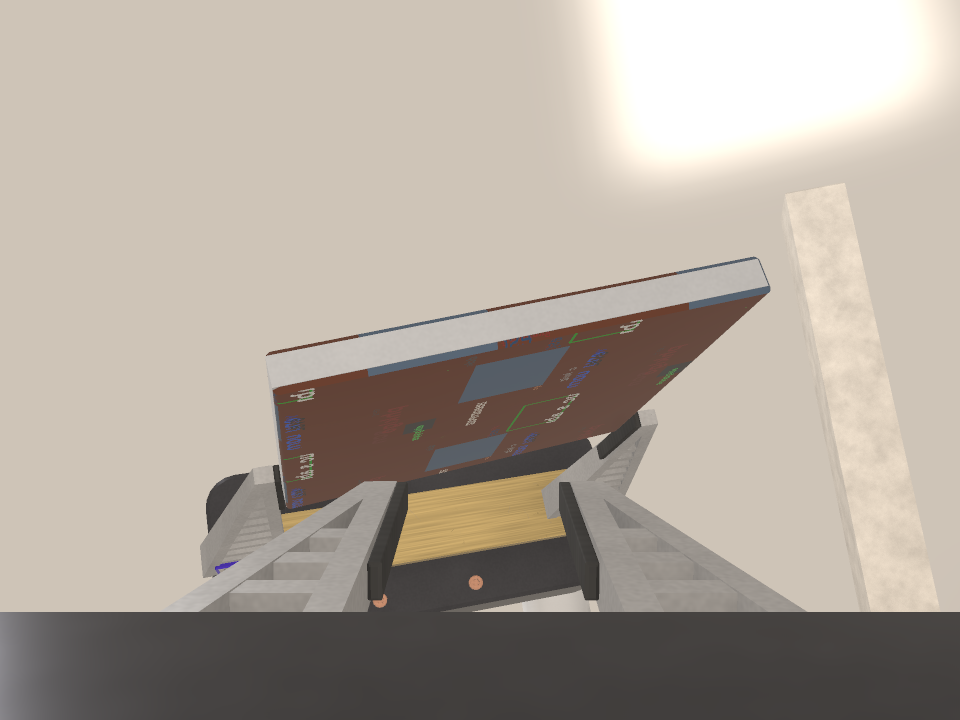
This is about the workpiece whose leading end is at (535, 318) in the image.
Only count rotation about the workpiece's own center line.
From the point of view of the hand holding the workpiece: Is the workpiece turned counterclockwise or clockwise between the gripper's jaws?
clockwise
